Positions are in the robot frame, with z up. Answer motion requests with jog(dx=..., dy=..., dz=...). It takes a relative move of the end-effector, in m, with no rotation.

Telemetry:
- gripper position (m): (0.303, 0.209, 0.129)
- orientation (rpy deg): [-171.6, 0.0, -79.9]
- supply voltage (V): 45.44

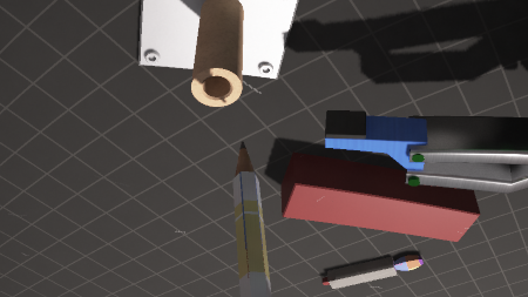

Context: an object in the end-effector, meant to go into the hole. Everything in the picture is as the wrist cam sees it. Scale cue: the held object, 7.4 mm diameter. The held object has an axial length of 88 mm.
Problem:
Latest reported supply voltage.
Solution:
45.44 V
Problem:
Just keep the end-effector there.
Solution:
jog(dx=0.000, dy=0.000, dz=0.000)
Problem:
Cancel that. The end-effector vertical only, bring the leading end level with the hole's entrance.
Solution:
jog(dx=0.000, dy=0.000, dz=-0.011)
